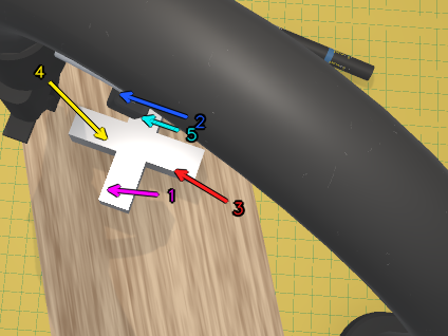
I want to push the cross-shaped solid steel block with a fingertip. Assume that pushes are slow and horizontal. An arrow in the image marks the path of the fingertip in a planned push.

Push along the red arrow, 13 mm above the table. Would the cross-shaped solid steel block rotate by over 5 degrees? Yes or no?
No
